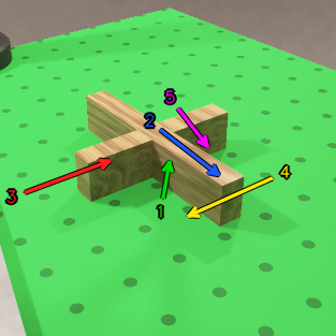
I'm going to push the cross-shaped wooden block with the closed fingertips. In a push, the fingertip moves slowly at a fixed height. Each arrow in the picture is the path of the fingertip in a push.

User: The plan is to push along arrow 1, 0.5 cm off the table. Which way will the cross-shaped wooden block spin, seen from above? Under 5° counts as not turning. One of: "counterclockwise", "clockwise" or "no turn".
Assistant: counterclockwise
